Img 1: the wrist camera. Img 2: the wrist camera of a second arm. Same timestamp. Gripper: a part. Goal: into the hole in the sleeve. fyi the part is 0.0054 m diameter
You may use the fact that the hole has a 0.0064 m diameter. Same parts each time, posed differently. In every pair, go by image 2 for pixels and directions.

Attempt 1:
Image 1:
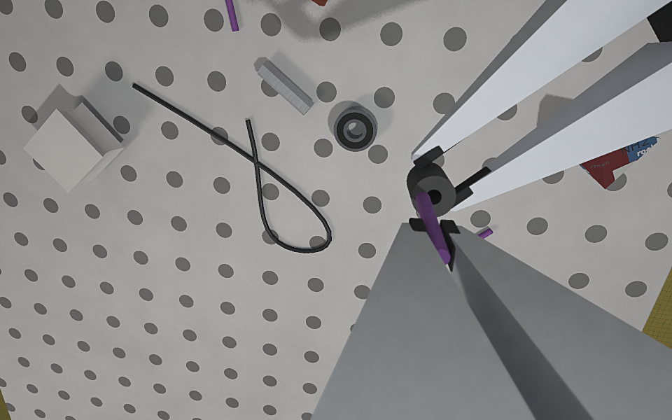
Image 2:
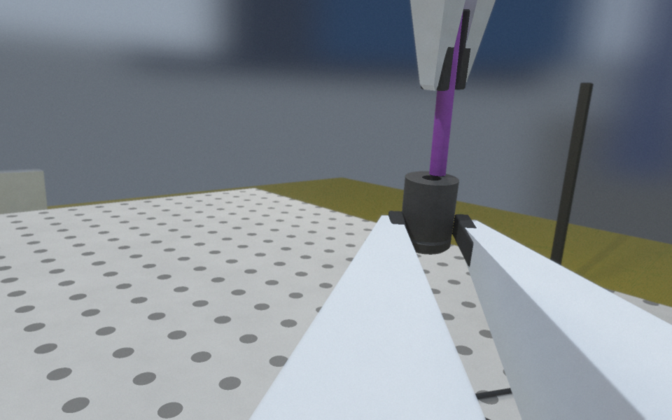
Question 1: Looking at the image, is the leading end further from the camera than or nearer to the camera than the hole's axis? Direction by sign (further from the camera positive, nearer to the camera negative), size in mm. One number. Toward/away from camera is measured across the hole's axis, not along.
4
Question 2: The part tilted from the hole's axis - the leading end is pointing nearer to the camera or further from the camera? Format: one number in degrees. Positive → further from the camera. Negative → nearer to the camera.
-1
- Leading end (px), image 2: (437, 174)
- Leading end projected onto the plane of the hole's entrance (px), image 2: (437, 175)

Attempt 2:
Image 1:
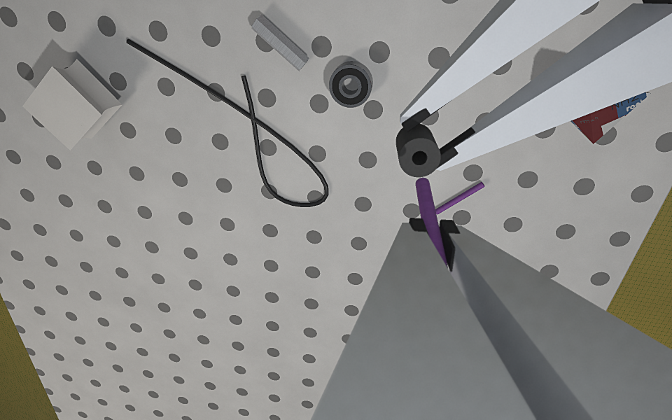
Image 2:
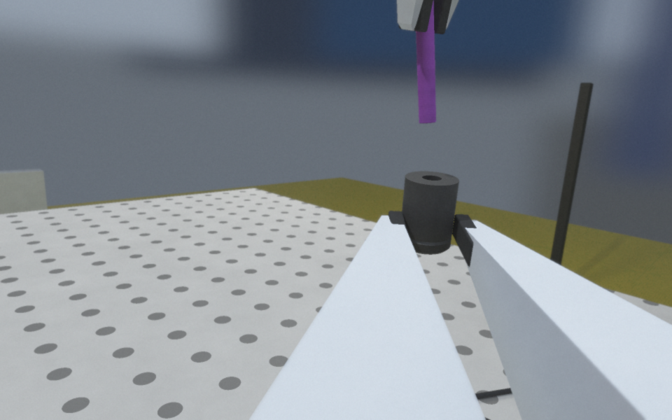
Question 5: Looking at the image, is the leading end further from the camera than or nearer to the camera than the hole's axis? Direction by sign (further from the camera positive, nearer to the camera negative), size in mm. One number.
2
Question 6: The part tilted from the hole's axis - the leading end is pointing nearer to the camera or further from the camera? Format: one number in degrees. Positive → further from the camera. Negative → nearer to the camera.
-4
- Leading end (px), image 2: (427, 122)
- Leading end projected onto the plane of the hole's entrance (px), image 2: (422, 175)

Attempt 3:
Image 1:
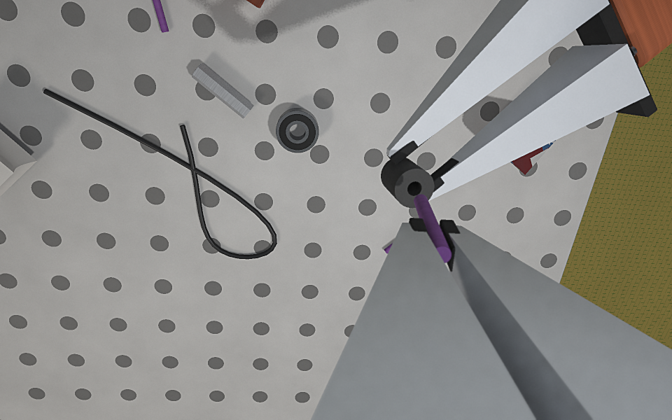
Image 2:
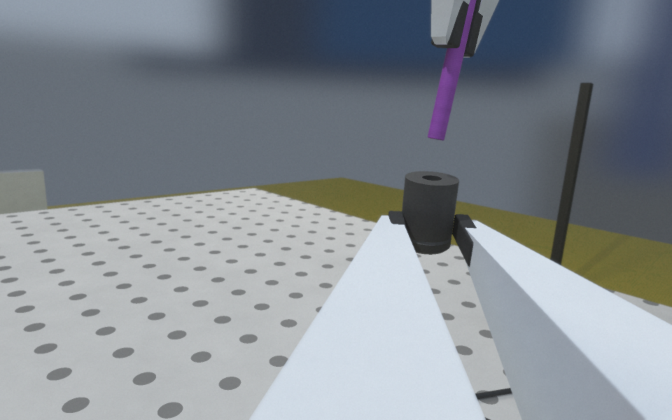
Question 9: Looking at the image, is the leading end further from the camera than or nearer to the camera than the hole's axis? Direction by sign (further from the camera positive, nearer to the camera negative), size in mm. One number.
2
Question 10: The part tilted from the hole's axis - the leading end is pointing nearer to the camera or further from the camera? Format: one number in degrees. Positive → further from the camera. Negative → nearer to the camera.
-11
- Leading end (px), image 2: (435, 139)
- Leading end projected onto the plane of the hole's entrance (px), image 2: (431, 176)

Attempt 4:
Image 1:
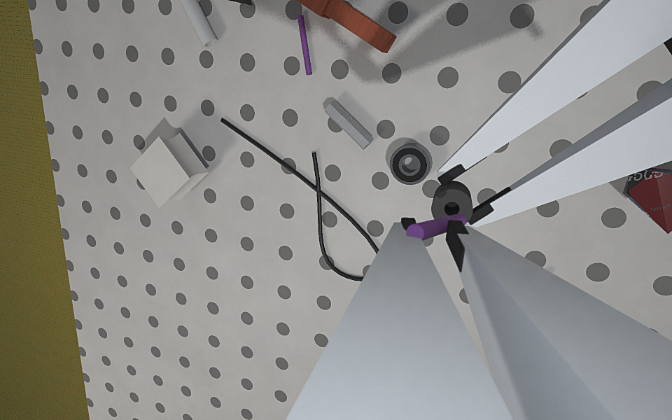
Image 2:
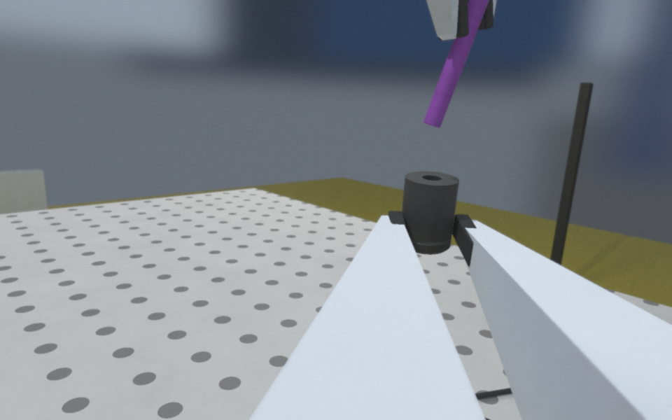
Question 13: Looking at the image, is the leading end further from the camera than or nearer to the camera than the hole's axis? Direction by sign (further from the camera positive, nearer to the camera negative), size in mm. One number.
-3
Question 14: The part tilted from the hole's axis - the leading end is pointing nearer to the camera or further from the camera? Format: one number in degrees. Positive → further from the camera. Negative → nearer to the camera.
-10
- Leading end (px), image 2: (431, 125)
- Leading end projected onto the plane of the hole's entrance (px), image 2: (425, 179)

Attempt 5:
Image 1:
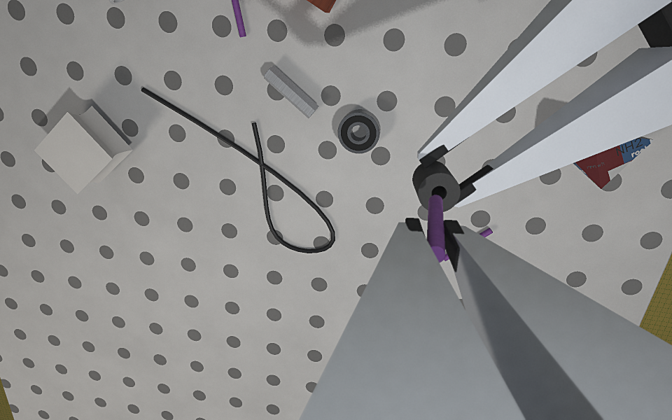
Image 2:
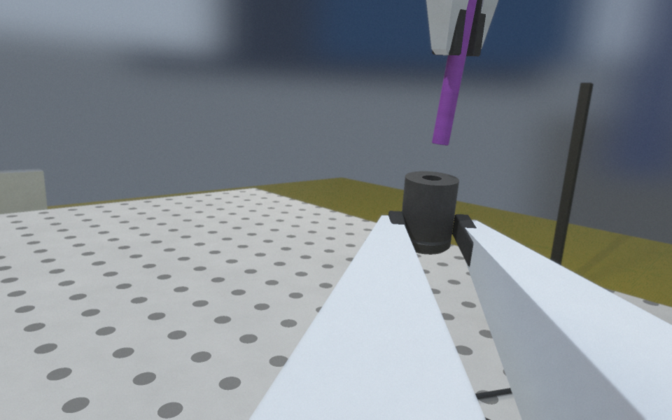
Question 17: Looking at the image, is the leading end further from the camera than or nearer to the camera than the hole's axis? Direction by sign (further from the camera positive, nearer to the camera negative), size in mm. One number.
3
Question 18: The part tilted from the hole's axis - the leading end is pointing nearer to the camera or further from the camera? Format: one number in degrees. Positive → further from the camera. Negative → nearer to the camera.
-8
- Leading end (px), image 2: (440, 144)
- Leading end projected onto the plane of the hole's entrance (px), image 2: (436, 176)
